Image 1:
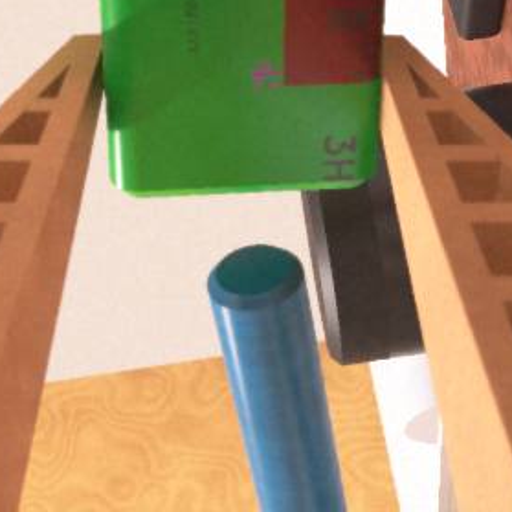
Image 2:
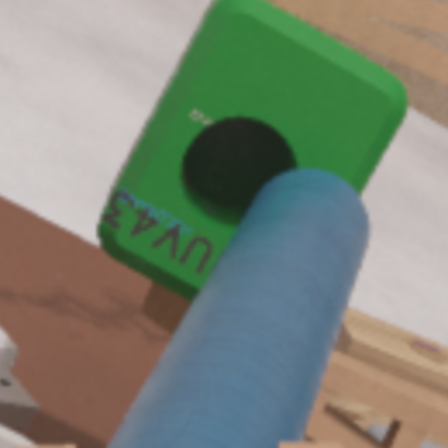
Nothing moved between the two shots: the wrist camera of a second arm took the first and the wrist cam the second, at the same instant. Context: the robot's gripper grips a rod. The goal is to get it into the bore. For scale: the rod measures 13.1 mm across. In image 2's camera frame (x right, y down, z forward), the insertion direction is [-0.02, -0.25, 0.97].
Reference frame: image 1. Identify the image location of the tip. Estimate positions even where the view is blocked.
[253, 269]
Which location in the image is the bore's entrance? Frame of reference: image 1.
[247, 151]
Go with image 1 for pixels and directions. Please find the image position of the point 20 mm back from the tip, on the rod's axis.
[276, 379]
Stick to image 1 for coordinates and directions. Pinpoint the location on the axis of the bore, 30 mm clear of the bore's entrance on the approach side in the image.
[248, 336]
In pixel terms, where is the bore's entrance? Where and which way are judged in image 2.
[239, 176]
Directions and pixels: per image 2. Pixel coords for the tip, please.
[309, 226]
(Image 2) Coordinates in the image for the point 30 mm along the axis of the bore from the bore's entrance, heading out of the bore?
[244, 209]
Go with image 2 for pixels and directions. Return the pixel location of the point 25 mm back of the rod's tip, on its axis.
[280, 289]
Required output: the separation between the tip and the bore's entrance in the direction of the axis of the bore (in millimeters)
13
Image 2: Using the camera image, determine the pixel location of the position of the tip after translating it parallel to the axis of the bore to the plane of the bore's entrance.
[303, 211]
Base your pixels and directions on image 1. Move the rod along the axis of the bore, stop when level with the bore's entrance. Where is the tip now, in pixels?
[253, 181]
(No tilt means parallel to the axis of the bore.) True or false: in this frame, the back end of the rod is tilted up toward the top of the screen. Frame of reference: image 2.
False
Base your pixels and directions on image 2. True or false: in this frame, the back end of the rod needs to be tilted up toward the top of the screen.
True
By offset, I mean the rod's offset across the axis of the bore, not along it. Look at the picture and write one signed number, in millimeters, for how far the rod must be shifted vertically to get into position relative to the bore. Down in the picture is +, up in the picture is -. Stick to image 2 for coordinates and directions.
-4 mm
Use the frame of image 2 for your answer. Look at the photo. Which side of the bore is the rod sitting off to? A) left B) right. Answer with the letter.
B
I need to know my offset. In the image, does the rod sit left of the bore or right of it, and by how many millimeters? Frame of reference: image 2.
Right of it, 7 mm
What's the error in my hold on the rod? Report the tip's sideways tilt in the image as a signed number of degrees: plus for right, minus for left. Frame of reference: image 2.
9.2°
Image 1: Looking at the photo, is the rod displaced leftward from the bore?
No
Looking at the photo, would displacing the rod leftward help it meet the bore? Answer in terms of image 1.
Yes
